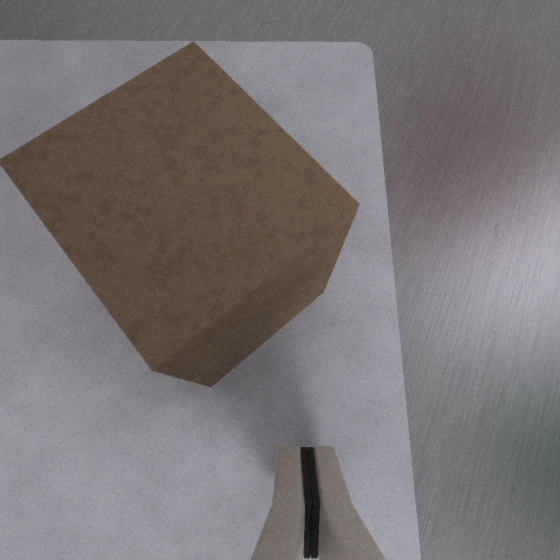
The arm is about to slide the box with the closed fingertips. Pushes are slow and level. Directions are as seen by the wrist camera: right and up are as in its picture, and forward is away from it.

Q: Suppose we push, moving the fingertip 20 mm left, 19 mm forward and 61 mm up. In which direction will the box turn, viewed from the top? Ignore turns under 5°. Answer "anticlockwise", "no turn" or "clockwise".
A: anticlockwise
